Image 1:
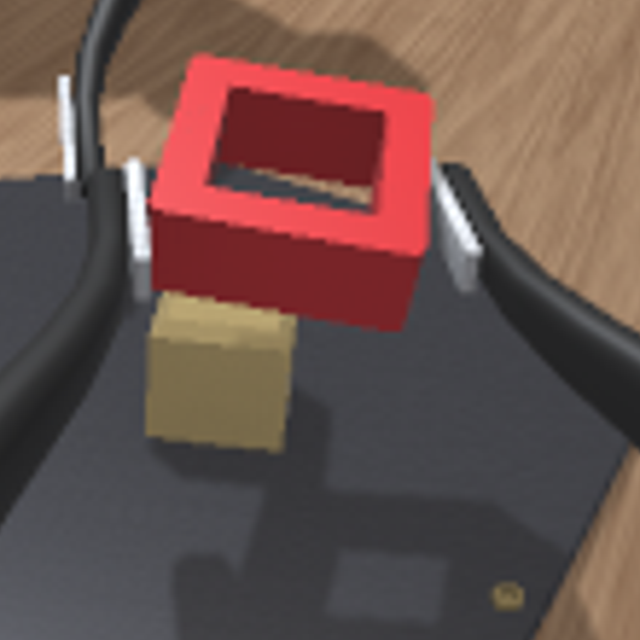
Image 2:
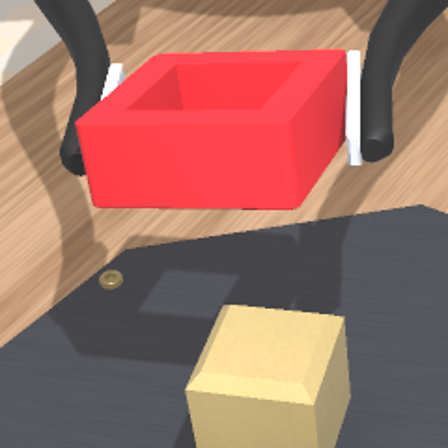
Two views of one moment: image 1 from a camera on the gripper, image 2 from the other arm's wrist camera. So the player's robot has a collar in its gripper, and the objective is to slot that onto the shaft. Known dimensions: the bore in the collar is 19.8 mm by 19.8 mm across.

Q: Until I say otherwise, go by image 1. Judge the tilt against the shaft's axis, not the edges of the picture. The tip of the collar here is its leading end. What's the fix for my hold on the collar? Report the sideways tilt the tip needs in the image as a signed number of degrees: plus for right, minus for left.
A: 4°

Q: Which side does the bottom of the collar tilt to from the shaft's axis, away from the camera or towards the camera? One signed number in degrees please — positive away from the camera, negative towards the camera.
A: 12

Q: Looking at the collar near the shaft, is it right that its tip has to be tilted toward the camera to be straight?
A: Yes

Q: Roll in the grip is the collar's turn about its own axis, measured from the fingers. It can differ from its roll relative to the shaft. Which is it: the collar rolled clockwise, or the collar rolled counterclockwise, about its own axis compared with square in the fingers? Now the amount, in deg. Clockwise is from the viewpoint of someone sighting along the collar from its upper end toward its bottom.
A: clockwise, 13°

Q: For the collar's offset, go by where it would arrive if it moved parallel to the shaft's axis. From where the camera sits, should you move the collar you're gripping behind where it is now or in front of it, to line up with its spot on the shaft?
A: Behind

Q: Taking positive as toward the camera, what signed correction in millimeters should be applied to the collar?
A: -15.7 mm

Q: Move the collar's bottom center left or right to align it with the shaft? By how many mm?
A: left, 6.8 mm

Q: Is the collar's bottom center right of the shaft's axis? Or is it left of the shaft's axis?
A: right
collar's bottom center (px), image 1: (286, 226)
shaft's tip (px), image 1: (229, 294)
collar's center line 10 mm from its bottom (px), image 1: (298, 162)
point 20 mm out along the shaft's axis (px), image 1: (236, 166)
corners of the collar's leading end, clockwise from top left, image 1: (183, 130), (414, 170), (403, 336), (138, 288)
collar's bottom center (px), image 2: (228, 166)
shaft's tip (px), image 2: (265, 342)
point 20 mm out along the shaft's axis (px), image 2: (250, 234)
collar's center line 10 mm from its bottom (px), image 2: (217, 101)
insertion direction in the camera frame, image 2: [0.07, 0.73, 0.68]
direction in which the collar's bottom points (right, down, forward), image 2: [0.11, 0.86, 0.50]
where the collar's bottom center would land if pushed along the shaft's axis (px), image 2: (243, 273)
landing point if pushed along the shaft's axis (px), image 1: (274, 361)

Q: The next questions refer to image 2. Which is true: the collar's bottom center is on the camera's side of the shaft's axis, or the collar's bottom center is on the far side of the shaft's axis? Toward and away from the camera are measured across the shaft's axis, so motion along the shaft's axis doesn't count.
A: far side

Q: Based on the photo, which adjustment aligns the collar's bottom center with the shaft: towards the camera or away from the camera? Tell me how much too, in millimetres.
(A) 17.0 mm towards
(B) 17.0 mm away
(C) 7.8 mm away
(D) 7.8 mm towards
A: A
